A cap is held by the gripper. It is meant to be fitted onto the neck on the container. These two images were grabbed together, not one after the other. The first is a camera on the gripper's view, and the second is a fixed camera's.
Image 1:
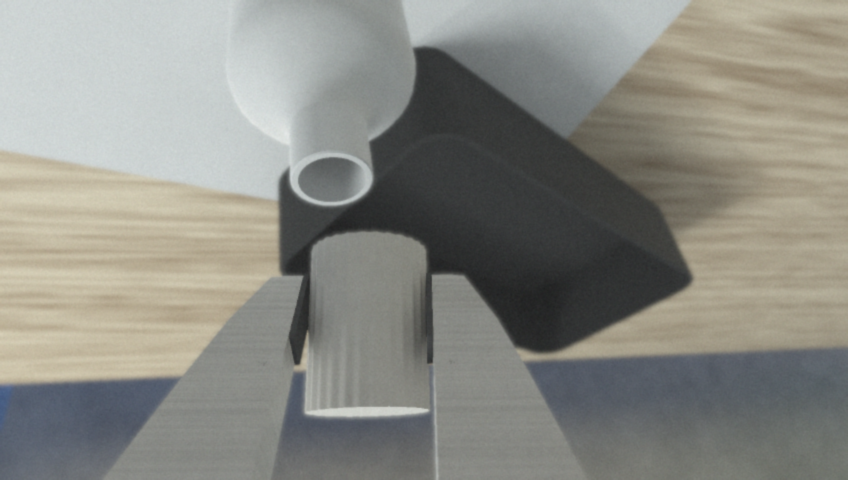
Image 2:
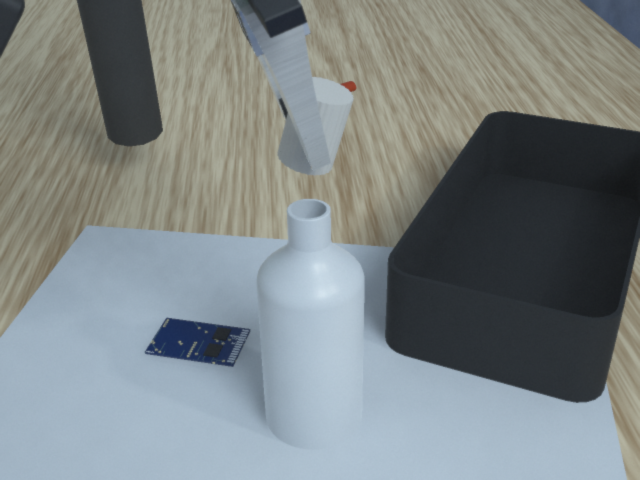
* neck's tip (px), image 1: (332, 180)
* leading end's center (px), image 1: (369, 252)
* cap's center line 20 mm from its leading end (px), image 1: (368, 351)
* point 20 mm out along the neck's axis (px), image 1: (338, 256)
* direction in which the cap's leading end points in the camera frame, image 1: [-0.03, -0.94, 0.35]
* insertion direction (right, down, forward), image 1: [-0.15, -0.81, 0.56]
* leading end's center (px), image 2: (304, 159)
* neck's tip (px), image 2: (308, 209)
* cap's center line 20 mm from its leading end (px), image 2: (317, 116)
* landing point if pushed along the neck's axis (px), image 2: (306, 201)
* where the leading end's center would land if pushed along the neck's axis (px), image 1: (360, 179)
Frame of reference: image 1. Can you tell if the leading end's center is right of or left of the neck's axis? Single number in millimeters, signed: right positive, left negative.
6
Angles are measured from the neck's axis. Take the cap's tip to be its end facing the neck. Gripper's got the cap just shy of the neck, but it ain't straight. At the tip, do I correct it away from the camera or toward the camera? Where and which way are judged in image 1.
Away
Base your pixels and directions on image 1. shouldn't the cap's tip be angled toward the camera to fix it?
no
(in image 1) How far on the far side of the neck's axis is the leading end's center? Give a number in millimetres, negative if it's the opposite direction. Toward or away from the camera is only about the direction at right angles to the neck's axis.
1
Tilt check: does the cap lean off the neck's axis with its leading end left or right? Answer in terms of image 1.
right
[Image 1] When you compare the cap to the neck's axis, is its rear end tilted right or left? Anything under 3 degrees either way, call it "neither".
left
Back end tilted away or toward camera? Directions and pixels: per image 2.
toward
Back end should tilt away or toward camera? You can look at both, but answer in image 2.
away
